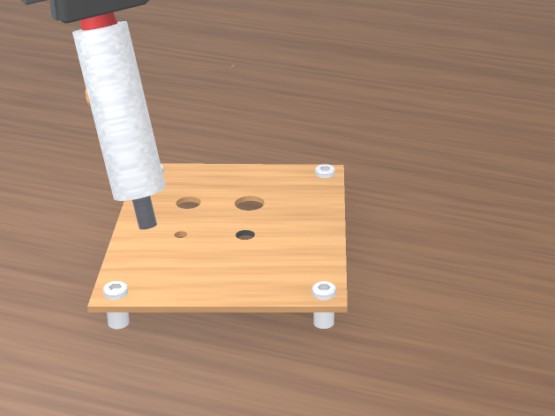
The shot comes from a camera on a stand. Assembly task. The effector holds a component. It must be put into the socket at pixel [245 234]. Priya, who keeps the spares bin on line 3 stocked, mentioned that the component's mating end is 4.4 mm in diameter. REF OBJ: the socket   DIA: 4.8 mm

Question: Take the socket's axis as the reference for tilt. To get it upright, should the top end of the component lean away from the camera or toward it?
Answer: toward
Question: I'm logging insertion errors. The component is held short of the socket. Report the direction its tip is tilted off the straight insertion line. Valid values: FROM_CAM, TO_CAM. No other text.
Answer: TO_CAM
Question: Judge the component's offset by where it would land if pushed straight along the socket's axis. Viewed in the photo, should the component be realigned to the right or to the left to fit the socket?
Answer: Right
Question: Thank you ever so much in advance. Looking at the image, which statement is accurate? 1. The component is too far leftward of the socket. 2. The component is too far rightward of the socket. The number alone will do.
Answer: 1
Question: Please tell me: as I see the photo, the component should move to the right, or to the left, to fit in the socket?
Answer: To the right
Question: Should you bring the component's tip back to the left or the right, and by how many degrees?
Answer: The left, 9.3°
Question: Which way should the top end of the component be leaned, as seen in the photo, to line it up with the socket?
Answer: Right
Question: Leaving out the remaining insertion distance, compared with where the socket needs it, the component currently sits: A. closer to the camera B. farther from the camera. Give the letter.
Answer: A
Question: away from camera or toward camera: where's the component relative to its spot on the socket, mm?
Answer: toward camera, 15.2 mm
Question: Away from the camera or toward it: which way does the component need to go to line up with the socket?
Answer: away
